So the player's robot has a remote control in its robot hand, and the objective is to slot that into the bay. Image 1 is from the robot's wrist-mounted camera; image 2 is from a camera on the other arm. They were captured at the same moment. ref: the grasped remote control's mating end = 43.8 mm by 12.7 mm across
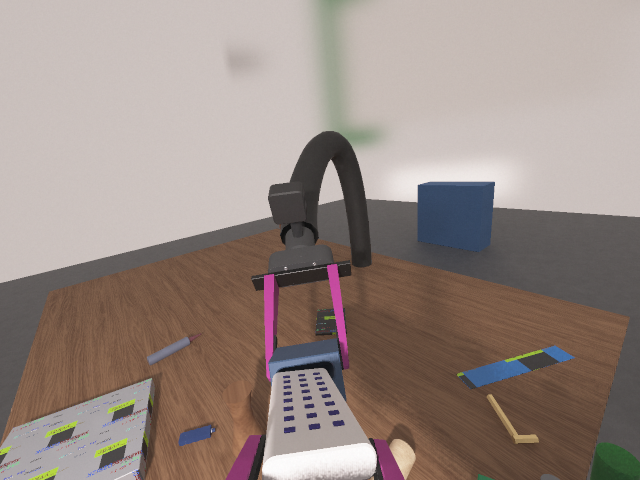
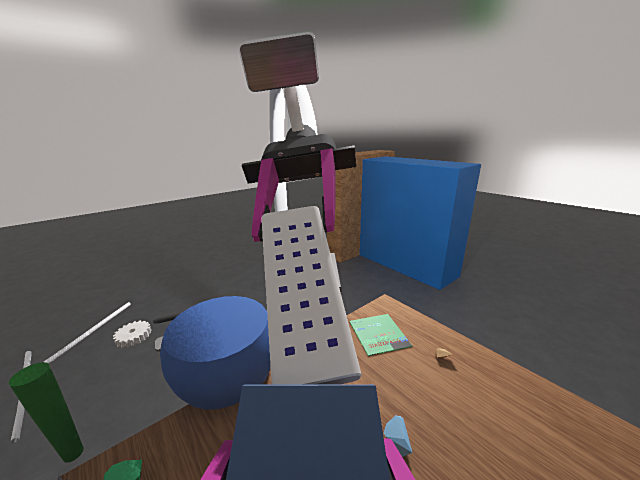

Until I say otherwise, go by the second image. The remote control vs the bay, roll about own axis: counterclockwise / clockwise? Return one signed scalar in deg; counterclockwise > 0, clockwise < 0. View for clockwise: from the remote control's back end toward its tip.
-6
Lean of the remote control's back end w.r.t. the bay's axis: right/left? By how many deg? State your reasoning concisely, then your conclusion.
Tip at [317, 386]
50 mm back along its center line: [303, 296]
If it were straight, that would be at [317, 299]
The difference has a component of 13.6 px left
At about 1.65 px/mm, that's 13.6 / 1.65 = 8.2 mm
Its back end leans asin(8.2 / 50) = 9° that way, so its tip points right
So: left, 9 degrees
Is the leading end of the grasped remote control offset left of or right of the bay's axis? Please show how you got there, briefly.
Tip at [317, 386], bay at [310, 394]
Gap along the axis ≈ 3.7 mm
Pushed straight in, it lands at [318, 394]
Its miss has a component of 7.9 px right
Scale that way ≈ 2.11 px/mm
Offset = 7.9 / 2.11 = 3.7 mm
So: right
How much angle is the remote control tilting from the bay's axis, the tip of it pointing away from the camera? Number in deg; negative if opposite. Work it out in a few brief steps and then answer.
Tip at [317, 386]
50 mm back along its center line: [303, 296]
If it were straight, that would be at [317, 299]
The difference has a component of 4.5 px closer to the camera
At about 0.96 px/mm, that's 4.5 / 0.96 = 4.7 mm
Its back end leans asin(4.7 / 50) = 5° that way, so its tip points farther from the camera
So: +5
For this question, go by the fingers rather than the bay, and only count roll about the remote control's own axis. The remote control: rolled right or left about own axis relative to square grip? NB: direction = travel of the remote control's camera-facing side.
right
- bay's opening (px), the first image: [305, 375]
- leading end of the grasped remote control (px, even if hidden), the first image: [300, 378]
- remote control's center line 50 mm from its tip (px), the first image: [305, 401]
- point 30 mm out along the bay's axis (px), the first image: [302, 392]
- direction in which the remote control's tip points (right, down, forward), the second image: [0.18, 0.75, -0.64]
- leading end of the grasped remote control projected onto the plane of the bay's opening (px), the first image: [301, 376]
